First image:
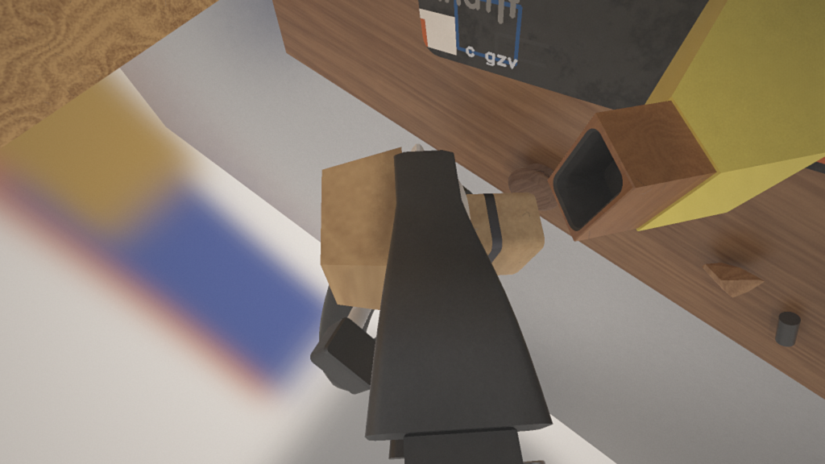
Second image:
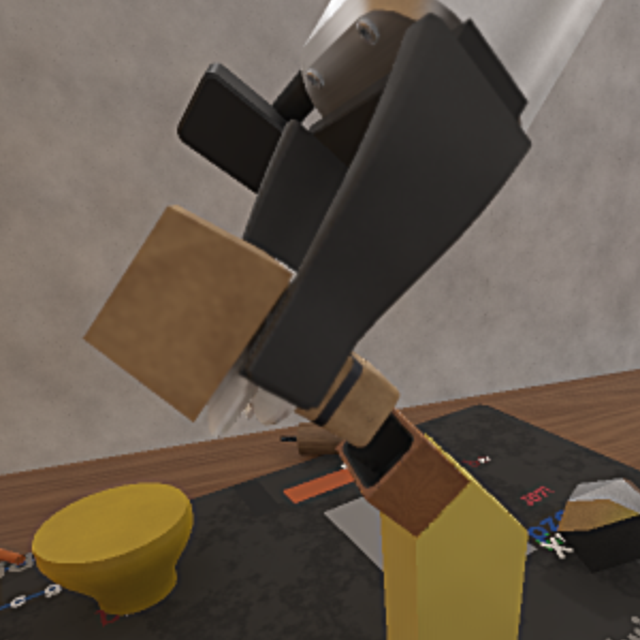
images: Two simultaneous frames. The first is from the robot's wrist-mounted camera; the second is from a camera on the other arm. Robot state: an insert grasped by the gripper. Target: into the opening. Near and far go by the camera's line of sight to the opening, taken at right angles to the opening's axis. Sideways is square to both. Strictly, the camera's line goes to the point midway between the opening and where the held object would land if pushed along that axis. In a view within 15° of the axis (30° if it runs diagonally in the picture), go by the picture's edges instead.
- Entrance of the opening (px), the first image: (582, 183)
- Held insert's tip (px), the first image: (523, 235)
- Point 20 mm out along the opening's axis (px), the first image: (527, 194)
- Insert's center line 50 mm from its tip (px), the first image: (381, 242)
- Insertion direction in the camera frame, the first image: [0.97, -0.19, 0.14]
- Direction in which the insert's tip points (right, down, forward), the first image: [1.00, -0.04, 0.09]
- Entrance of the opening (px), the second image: (375, 443)
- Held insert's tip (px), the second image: (366, 403)
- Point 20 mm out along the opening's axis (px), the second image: (334, 410)
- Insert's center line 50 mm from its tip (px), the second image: (209, 305)
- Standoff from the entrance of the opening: 20.0 mm
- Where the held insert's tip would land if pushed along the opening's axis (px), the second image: (408, 440)
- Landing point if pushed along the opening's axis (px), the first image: (576, 225)
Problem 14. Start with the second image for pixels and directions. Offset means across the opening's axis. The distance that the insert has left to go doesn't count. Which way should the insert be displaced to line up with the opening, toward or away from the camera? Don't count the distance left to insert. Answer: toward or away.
away
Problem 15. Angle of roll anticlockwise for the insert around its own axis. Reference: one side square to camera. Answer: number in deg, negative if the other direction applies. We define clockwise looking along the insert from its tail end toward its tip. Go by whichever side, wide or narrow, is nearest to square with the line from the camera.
-8
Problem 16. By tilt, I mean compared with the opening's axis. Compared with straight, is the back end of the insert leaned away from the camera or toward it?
Away from the camera
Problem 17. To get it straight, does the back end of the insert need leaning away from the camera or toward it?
Toward the camera
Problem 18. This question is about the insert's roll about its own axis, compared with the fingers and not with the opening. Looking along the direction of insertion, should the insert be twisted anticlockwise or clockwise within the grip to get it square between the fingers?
anticlockwise
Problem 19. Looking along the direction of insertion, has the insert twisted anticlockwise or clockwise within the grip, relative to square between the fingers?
clockwise
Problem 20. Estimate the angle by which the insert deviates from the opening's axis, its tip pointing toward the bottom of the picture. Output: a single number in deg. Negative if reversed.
-9
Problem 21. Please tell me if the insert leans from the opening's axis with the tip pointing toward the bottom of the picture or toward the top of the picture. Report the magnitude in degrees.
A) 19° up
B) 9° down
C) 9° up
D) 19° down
C
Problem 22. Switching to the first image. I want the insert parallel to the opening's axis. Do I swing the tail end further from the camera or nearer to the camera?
Nearer
